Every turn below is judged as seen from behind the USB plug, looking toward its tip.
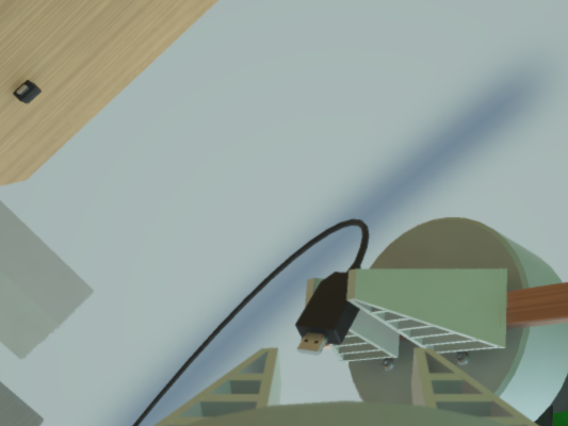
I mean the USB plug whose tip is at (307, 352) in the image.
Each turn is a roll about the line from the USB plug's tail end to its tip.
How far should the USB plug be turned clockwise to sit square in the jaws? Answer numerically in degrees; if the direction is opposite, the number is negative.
18

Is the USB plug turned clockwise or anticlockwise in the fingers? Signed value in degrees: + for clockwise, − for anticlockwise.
-18
